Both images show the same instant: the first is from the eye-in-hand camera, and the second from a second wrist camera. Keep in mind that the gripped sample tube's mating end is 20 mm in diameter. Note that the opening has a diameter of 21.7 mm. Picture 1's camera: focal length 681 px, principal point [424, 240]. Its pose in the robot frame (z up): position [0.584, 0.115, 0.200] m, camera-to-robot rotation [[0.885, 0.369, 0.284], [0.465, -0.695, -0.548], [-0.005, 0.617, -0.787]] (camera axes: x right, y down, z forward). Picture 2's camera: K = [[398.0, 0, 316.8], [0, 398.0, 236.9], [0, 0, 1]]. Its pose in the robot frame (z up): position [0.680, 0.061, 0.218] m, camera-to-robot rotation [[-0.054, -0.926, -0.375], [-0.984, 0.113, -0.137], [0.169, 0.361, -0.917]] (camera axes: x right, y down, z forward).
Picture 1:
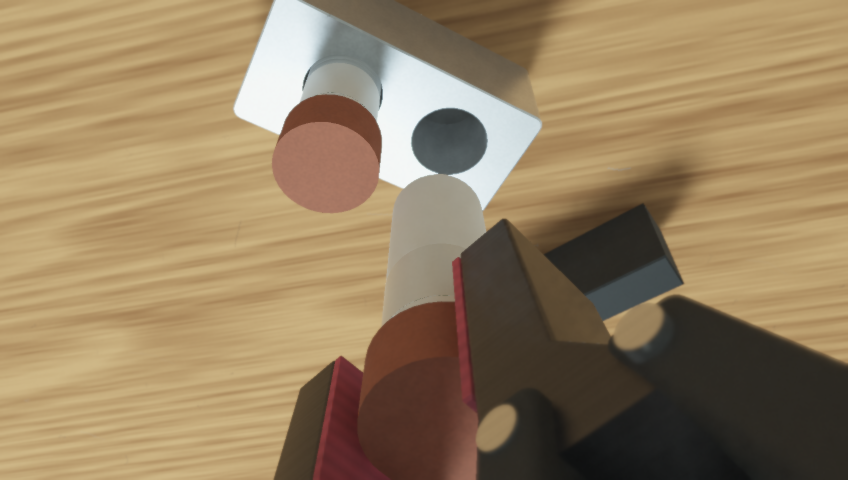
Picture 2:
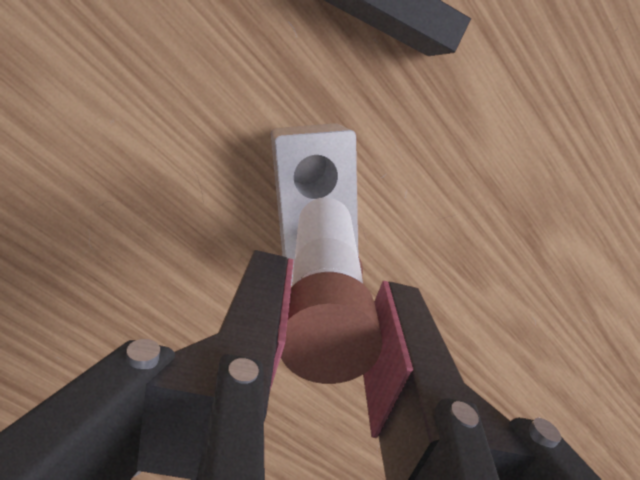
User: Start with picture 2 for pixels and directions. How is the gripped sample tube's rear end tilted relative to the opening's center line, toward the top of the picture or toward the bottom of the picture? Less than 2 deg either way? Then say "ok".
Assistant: down
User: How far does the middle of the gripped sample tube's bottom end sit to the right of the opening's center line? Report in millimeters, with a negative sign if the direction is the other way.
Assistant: -4
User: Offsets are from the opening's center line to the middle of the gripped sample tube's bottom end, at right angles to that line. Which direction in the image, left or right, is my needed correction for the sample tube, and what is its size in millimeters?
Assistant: Right, 4 mm
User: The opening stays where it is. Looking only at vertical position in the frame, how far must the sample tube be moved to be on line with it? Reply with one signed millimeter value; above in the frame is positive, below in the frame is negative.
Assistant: +7 mm
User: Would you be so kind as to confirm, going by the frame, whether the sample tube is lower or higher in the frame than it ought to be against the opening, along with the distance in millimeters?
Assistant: Lower, 7 mm
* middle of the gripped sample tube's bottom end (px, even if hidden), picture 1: [437, 213]
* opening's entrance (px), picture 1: [449, 142]
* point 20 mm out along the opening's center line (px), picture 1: [451, 181]
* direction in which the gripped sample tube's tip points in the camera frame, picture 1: [0.00, -0.45, 0.89]
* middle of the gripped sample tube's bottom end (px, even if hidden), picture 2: [324, 221]
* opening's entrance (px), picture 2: [316, 177]
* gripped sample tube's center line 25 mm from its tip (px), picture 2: [326, 252]
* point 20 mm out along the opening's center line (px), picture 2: [323, 187]
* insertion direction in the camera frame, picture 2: [-0.17, -0.36, 0.92]
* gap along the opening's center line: 44 mm
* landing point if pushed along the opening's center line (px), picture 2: [307, 191]
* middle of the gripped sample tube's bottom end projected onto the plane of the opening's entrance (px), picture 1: [435, 120]
